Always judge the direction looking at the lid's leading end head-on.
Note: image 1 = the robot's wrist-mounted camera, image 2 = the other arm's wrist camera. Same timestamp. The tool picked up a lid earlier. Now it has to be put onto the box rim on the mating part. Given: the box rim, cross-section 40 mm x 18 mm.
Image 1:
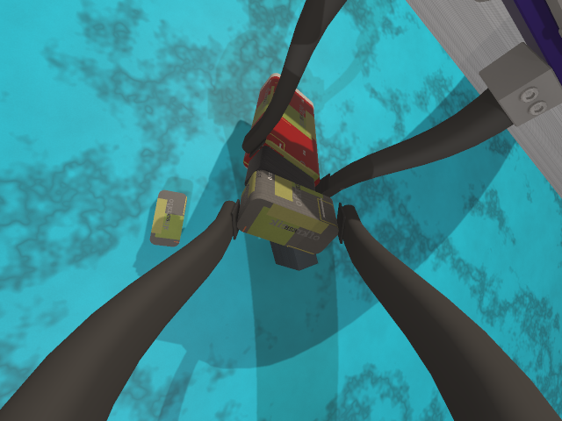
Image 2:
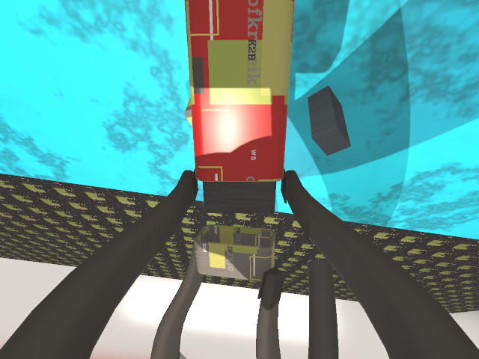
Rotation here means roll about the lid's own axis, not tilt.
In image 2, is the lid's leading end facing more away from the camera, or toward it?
Toward

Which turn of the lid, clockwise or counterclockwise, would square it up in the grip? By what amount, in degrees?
27 deg clockwise

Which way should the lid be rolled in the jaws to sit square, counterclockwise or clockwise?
Clockwise

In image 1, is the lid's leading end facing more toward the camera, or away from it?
Away
